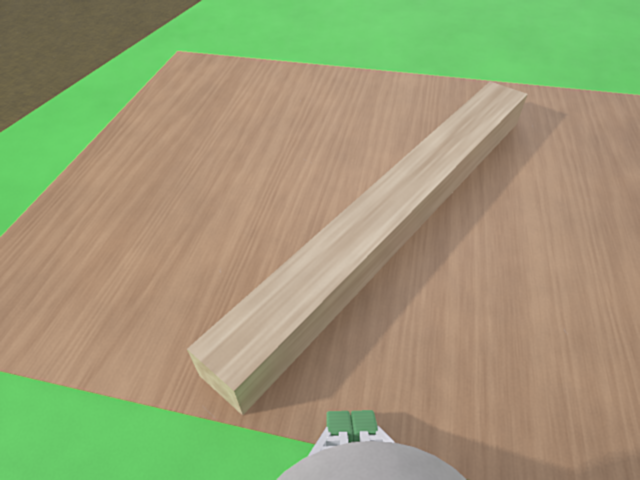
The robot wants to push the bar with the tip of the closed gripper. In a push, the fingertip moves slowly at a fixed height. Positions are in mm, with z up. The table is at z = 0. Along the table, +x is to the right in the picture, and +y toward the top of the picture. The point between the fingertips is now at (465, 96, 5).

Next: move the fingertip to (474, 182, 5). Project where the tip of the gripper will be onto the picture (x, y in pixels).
(361, 242)

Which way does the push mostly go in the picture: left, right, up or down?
up

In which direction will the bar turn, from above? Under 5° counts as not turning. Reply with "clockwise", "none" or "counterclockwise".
clockwise

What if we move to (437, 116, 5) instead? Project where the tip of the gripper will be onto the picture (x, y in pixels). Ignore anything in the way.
(275, 367)

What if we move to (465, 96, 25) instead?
(352, 396)

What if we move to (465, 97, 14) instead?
(351, 405)
